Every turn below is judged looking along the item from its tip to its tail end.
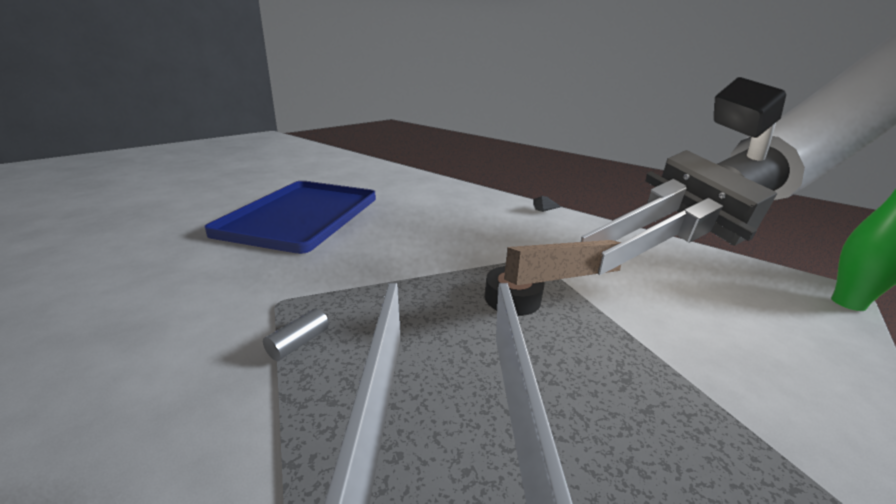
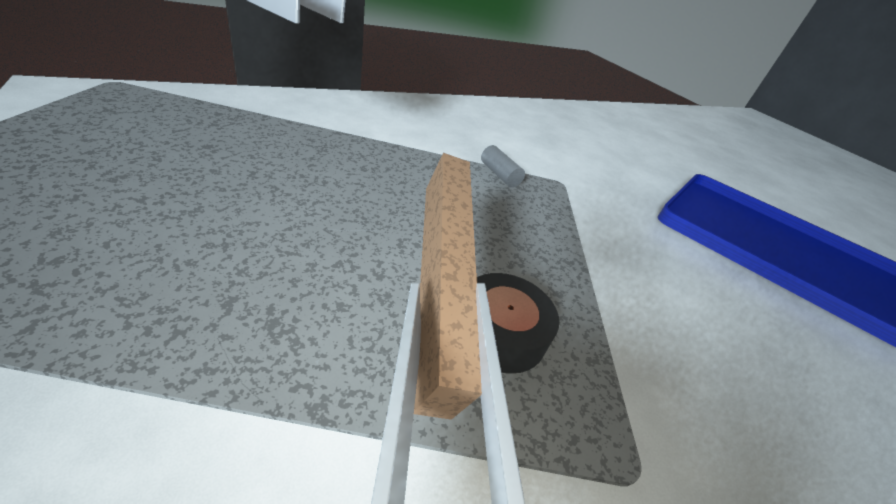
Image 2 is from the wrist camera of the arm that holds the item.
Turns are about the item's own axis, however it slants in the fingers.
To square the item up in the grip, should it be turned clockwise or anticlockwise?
Clockwise
